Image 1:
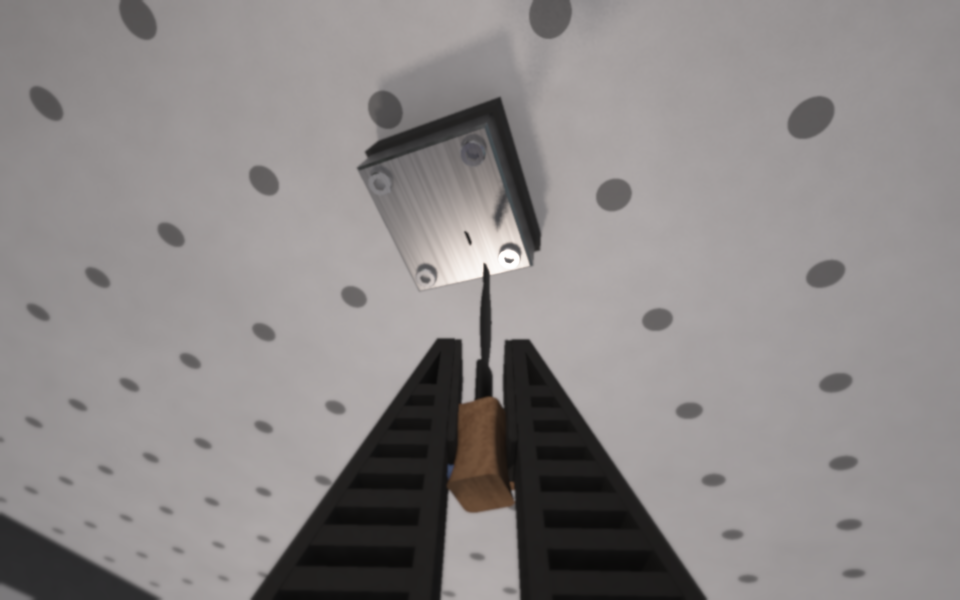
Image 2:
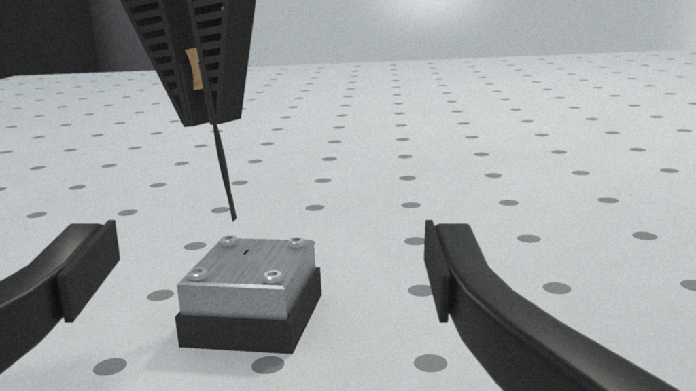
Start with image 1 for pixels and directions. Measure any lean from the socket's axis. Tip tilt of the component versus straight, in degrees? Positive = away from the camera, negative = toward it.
+2°
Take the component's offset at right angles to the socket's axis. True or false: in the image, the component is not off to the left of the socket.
True
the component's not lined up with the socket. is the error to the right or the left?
to the right
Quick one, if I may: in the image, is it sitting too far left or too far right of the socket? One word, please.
right
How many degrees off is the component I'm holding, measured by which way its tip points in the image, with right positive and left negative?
-6°
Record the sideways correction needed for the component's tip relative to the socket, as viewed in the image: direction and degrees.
Right, 6°
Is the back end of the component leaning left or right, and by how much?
Right, 6°
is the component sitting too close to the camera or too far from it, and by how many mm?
too far from the camera, 1.3 mm
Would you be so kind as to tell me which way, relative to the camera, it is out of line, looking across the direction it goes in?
Away from the camera
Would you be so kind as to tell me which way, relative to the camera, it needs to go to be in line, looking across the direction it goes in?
Toward the camera
